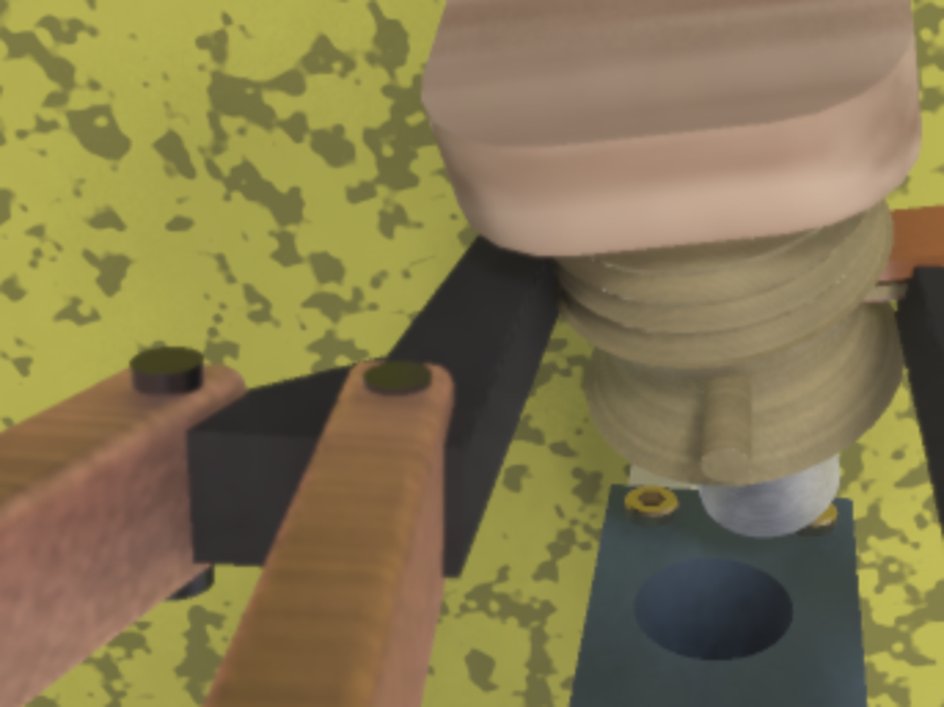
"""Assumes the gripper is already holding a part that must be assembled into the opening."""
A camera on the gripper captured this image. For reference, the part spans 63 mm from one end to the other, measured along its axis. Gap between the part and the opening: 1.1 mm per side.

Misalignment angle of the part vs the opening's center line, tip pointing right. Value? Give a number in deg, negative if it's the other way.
11
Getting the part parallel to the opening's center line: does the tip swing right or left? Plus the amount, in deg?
left, 11 deg
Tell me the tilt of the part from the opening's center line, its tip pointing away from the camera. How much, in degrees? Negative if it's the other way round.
17
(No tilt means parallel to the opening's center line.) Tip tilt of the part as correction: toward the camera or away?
As correction, the tip should be tilted 17° toward the camera.
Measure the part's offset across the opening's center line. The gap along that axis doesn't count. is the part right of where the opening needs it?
yes
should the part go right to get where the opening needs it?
no
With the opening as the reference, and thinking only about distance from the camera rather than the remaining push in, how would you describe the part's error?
Further from the camera than the target
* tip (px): x=770, y=483
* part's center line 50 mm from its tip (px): x=695, y=123
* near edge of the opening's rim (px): x=708, y=660
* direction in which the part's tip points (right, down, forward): [0.11, 0.76, 0.64]
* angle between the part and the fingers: 68 deg
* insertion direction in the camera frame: [-0.09, 0.91, 0.40]
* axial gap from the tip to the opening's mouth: 14.5 mm
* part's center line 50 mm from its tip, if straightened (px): x=808, y=52
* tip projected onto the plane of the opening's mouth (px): x=761, y=589
